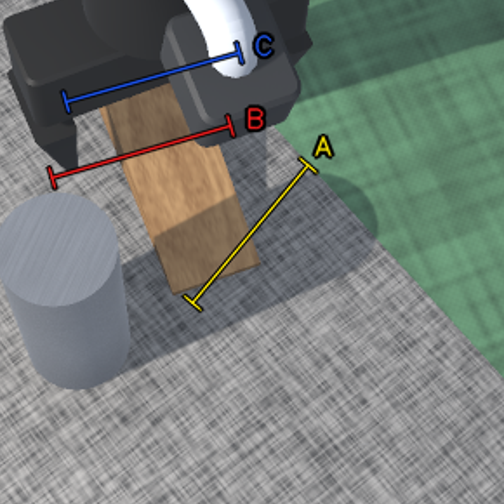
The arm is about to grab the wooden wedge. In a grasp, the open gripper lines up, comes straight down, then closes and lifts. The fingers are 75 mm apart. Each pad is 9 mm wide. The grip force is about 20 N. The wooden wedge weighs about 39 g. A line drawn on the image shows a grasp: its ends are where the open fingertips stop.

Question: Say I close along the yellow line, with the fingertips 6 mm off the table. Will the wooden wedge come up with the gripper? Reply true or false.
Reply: false
